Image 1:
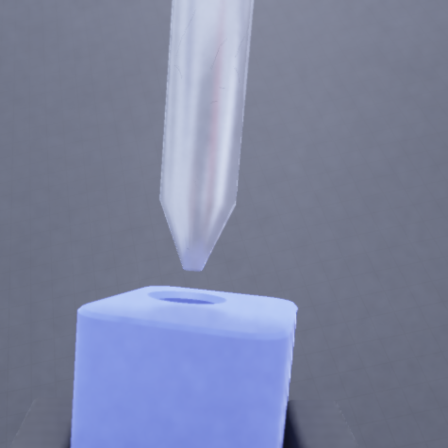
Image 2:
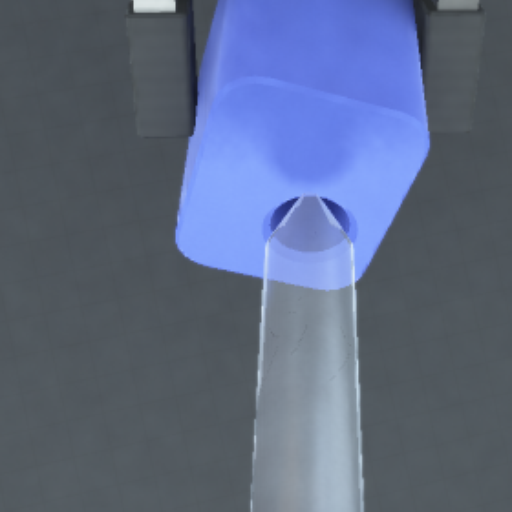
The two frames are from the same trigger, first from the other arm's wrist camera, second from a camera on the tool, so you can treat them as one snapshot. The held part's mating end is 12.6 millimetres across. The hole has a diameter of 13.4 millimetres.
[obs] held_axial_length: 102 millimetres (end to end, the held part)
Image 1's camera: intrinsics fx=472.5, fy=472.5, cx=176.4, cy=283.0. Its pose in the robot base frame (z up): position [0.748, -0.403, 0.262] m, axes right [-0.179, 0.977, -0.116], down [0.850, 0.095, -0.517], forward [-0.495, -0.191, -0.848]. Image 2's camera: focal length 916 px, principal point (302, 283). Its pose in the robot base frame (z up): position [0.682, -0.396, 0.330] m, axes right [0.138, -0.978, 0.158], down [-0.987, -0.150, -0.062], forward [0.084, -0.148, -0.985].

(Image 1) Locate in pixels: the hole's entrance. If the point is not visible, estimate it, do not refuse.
(187, 297)
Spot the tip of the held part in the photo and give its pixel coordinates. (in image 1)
(192, 269)
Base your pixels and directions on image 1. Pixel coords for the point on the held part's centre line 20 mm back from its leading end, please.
(201, 148)
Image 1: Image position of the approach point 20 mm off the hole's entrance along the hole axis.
(194, 195)
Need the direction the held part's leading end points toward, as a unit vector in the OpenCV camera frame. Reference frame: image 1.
[-0.07, 0.99, 0.15]
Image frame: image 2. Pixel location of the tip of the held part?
(309, 199)
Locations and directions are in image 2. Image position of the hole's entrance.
(309, 230)
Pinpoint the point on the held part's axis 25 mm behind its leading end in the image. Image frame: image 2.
(308, 324)
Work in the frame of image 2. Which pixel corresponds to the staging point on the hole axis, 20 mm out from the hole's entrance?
(308, 323)
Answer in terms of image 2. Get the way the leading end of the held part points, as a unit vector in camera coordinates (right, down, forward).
[0.01, -0.73, 0.69]
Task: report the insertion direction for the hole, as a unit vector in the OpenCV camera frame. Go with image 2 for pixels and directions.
[0.01, -0.75, 0.66]
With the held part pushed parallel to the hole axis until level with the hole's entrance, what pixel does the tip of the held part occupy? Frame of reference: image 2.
(310, 170)
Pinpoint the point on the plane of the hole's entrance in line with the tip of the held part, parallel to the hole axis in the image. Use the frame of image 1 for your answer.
(189, 308)
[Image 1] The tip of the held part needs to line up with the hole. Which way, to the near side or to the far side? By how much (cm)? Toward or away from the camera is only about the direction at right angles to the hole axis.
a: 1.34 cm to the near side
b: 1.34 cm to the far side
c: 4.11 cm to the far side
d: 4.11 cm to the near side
b
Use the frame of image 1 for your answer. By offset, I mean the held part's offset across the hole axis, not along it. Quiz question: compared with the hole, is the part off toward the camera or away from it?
Toward it
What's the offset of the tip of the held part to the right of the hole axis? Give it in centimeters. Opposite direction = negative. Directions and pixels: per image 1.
0.06
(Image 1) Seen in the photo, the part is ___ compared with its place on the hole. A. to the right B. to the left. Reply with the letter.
A
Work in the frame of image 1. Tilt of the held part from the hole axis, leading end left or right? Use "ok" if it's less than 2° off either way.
ok
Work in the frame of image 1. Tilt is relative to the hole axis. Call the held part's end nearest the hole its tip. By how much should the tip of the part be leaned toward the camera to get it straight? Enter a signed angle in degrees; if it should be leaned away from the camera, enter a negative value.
2.1°
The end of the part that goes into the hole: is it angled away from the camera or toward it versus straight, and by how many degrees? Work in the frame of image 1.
Away from the camera, 2.1°
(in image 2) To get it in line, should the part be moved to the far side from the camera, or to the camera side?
To the far side from the camera, 13.4 mm.
